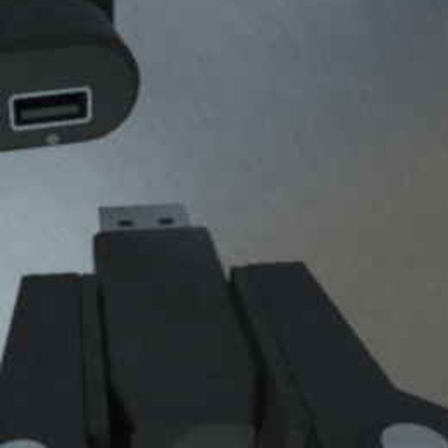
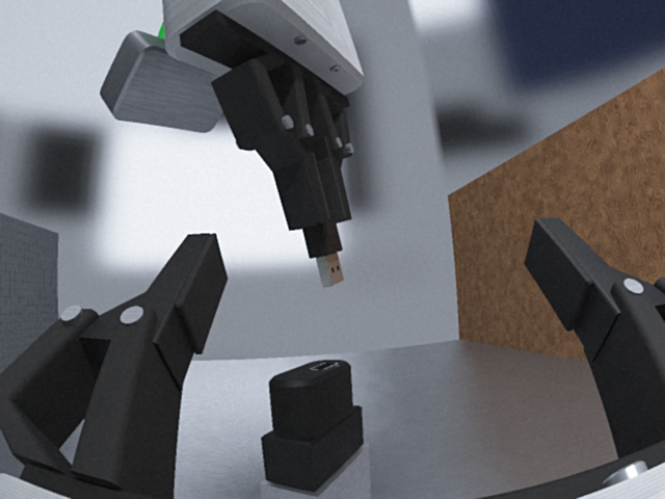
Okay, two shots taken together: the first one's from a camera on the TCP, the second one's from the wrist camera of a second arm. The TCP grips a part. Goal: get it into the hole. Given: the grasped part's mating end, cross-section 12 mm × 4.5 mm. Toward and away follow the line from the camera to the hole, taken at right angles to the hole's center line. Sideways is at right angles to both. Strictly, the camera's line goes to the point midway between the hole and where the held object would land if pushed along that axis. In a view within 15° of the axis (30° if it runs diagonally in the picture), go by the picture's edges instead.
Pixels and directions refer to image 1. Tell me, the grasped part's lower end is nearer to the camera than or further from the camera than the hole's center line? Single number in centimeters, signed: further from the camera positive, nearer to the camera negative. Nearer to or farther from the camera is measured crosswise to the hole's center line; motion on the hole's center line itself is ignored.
0.53
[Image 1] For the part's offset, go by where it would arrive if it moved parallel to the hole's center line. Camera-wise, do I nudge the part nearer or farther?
nearer
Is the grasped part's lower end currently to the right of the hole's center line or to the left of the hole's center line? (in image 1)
Right
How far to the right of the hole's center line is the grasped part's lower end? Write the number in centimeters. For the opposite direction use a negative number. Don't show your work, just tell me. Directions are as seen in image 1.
0.50
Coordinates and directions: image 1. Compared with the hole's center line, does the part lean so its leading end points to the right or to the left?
Right
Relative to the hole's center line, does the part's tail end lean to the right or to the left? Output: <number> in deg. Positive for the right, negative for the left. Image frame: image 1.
-7
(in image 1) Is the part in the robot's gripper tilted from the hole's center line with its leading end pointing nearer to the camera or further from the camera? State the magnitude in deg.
10 deg further
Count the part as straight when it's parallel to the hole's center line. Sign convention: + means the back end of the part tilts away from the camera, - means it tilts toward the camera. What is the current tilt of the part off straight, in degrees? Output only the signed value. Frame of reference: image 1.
-10
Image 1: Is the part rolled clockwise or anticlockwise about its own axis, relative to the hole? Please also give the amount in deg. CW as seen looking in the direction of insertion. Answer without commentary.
1 deg anticlockwise
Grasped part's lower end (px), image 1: (141, 219)
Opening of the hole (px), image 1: (50, 108)
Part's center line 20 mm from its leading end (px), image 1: (157, 293)
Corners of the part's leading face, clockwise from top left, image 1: (97, 206), (185, 202), (184, 231), (98, 236)
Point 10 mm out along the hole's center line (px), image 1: (62, 135)
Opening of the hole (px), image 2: (324, 366)
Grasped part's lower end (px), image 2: (333, 284)
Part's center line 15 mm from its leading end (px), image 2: (324, 247)
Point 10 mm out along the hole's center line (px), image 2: (322, 340)
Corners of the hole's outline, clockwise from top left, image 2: (311, 369), (325, 362), (337, 363), (322, 369)
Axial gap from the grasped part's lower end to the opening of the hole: 3.18 cm
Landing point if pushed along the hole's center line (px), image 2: (338, 363)
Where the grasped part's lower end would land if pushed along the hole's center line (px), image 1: (90, 120)
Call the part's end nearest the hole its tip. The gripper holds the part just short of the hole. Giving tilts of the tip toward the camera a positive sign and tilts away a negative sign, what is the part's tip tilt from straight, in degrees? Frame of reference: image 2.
-7°
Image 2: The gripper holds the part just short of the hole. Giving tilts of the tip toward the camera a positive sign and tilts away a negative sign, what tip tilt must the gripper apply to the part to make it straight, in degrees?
+7°
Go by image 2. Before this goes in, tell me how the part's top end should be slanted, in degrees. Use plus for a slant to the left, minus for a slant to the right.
-11°
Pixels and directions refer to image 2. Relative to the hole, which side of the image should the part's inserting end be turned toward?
Left
